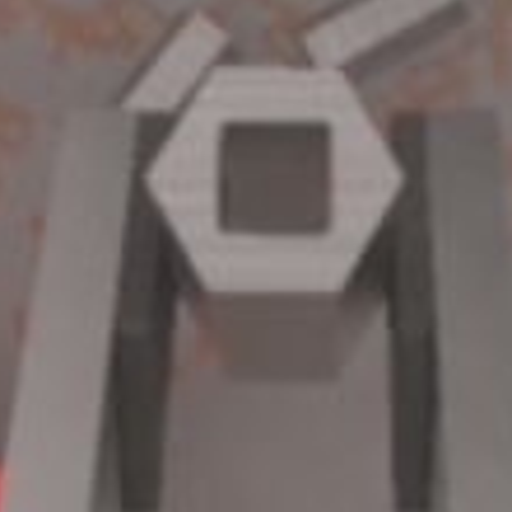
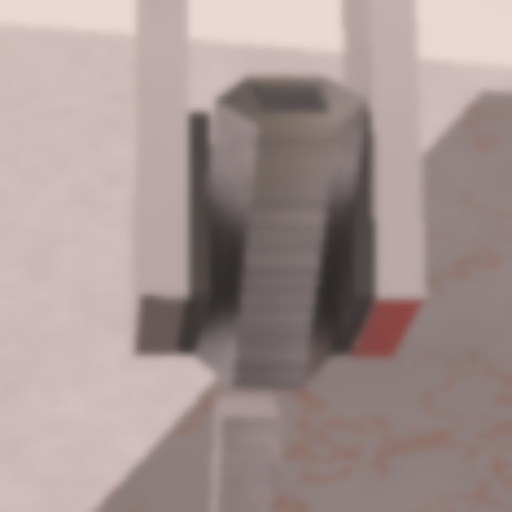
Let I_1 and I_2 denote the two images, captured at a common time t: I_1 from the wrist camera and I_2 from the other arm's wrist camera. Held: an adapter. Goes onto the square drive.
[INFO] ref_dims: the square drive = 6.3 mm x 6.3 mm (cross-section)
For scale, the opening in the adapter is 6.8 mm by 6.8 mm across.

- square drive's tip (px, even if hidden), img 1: (306, 246)
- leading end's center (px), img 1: (283, 288)
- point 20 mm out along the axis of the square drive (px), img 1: (309, 239)
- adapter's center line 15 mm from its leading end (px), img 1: (279, 236)
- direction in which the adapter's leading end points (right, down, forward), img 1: [-0.01, 0.44, 0.90]
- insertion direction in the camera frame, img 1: [-0.02, 0.24, 0.97]
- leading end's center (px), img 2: (262, 360)
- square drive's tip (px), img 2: (247, 406)
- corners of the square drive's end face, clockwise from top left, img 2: (215, 397), (272, 396), (281, 416), (222, 417)
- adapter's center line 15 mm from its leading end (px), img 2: (276, 235)
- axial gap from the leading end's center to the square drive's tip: 4.3 mm
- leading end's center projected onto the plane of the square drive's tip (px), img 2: (259, 397)
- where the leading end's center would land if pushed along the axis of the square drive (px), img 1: (283, 288)
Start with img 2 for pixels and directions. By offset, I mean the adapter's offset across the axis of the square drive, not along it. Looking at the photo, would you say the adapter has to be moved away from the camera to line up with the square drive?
No
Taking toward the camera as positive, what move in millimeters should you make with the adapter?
3.1 mm
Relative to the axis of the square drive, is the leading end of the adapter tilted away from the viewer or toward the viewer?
away
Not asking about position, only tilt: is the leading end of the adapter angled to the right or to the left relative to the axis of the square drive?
left
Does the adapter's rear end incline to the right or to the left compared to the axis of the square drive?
right
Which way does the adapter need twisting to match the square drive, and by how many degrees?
Counterclockwise, 3°
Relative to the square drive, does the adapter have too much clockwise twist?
Yes.
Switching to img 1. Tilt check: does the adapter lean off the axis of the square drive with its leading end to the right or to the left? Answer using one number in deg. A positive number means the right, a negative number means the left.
+1
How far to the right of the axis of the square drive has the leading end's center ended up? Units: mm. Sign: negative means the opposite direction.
-1.6
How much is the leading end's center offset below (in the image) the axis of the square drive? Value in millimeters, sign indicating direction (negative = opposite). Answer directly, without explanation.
+2.9
